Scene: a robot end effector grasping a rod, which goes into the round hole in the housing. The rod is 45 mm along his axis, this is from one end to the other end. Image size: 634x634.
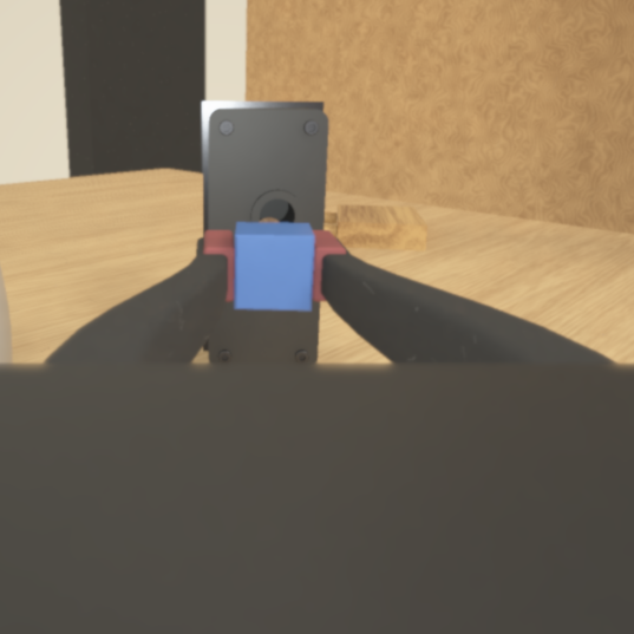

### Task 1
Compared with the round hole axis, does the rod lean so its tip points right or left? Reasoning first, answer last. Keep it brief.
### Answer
Tip at [268, 232]
30 mm back along its center line: [271, 257]
If it were straight, that would be at [280, 258]
The difference has a component of 8.3 px left
At about 3.97 px/mm, that's 8.3 / 3.97 = 2.1 mm
Its rear end leans asin(2.1 / 30) = 4° that way, so its tip points right
=> right

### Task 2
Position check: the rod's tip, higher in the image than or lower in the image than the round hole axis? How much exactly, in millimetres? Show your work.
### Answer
Tip at [268, 232], round hole at [277, 216]
Gap along the axis ≈ 11.2 mm
Pushed straight in, it lands at [265, 224]
Its miss has a component of 8.3 px down in the image
Scale that way ≈ 3.1 px/mm
Offset = 8.3 / 3.1 = 2.7 mm
=> lower, 2.7 mm

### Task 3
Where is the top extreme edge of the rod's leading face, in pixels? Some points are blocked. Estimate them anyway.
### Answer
[269, 217]

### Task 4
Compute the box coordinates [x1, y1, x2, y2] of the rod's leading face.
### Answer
[254, 218, 283, 246]

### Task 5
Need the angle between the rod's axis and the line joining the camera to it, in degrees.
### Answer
12 degrees

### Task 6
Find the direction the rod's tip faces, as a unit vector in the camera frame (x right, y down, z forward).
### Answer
[0.07, -0.24, 0.97]

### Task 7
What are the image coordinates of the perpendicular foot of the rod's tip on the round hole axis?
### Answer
[281, 223]
